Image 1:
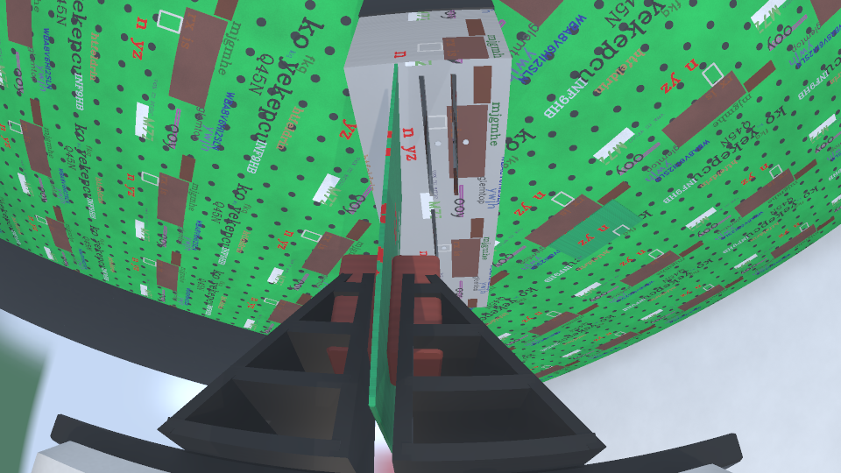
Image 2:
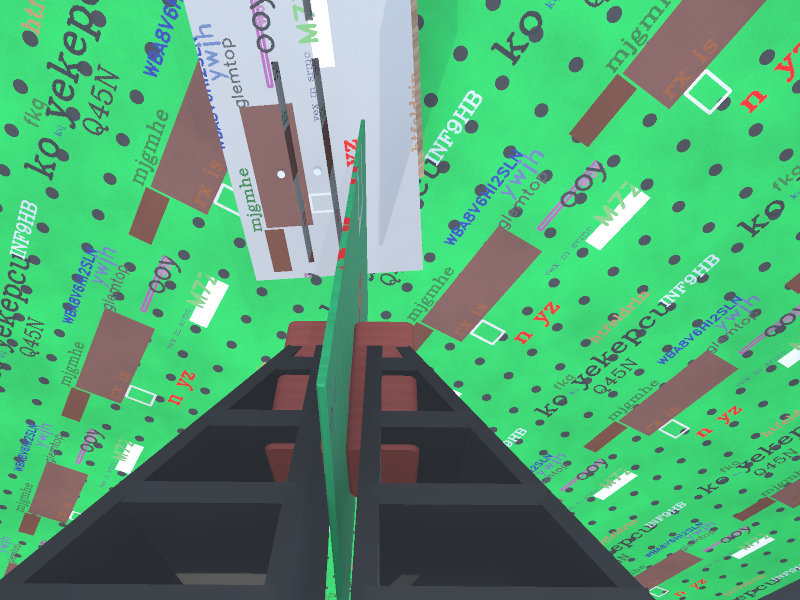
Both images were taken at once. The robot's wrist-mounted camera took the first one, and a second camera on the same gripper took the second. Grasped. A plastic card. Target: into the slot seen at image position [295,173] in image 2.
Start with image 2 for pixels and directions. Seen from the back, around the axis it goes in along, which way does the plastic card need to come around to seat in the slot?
Counterclockwise

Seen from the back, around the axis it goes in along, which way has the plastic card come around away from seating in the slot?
Clockwise

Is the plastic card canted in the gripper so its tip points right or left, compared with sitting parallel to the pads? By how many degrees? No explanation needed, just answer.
0°

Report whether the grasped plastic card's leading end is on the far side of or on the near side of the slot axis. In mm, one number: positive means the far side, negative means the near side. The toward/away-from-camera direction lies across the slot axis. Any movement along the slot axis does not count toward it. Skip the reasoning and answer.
5

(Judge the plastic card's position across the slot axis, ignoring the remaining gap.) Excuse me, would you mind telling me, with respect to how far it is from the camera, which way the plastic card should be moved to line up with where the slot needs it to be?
Nearer the camera
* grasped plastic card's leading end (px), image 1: (398, 139)
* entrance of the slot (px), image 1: (455, 142)
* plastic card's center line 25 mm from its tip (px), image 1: (395, 199)
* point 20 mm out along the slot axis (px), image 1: (458, 183)
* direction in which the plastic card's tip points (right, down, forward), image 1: [0.00, -0.80, 0.60]
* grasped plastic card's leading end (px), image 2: (365, 225)
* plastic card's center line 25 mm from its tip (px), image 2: (360, 277)
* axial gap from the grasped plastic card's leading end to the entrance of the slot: 11 mm
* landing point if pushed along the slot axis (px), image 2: (366, 207)
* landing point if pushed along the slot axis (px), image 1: (400, 118)
